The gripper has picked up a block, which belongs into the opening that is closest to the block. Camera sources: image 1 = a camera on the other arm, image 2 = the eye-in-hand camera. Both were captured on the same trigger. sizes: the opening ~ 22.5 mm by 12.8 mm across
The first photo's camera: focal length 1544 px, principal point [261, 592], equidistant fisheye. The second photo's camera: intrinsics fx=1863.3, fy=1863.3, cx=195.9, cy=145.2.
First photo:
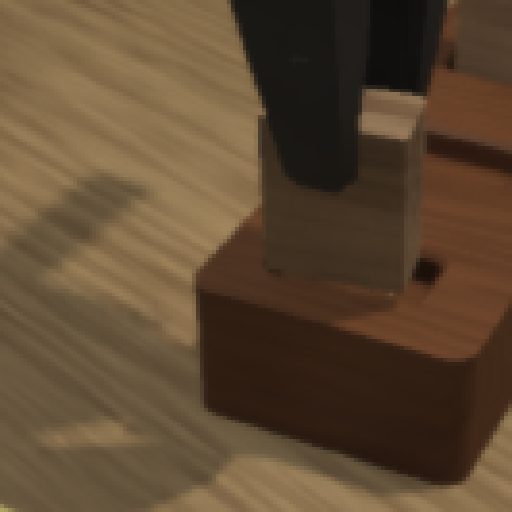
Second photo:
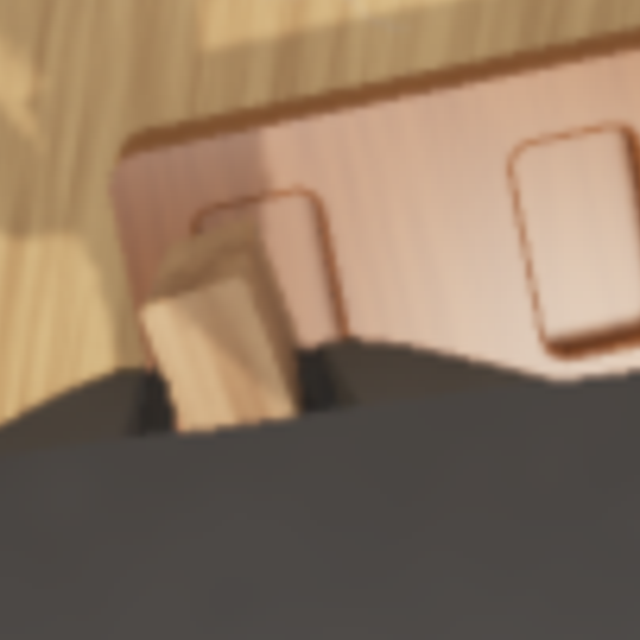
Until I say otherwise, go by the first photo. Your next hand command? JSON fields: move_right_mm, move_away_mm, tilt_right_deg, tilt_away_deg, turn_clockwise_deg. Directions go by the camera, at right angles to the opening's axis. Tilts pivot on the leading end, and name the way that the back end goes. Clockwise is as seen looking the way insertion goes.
{"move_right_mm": 1.7, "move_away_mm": 3.2, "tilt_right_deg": 0, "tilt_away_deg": 5, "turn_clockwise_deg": 8}

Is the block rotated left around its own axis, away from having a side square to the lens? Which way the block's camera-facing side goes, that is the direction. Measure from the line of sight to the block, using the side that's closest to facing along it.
Yes

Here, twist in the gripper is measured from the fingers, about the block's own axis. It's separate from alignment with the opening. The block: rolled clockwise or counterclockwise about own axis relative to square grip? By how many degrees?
12° counterclockwise
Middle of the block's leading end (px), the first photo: [342, 259]
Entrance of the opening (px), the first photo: [354, 263]
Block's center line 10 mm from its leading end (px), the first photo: [342, 201]
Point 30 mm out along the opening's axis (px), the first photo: [357, 72]
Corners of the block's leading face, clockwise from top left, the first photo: [285, 225], [421, 251], [402, 296], [262, 269]
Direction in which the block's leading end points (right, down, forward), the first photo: [0.04, 0.62, 0.79]
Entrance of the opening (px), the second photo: [275, 308]
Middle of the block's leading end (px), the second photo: [242, 318]
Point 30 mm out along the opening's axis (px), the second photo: [290, 379]
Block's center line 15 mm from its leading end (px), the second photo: [234, 359]
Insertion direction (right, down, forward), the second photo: [0.00, -0.13, 0.99]
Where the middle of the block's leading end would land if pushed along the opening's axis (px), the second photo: [241, 312]
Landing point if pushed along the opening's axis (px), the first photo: [342, 276]

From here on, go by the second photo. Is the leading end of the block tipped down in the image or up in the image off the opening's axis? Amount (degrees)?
3° up
